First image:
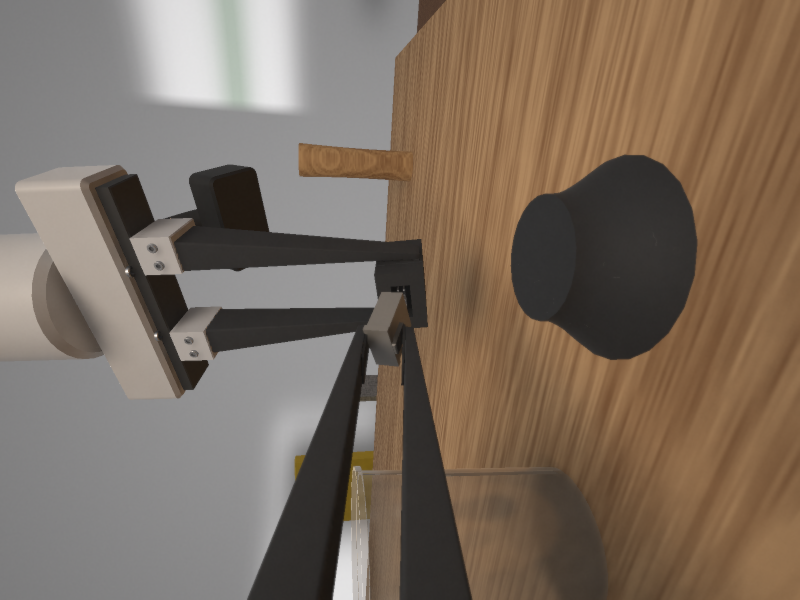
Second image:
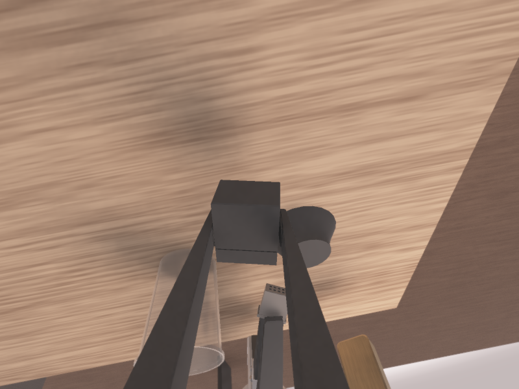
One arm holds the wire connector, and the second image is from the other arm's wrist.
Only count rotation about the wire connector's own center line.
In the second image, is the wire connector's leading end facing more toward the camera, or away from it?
toward

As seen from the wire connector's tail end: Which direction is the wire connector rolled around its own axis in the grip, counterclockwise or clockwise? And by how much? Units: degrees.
14° counterclockwise

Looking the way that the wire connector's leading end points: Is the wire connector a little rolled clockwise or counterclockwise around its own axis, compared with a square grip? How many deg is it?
14° counterclockwise

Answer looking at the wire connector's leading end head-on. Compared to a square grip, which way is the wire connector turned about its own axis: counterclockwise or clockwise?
clockwise
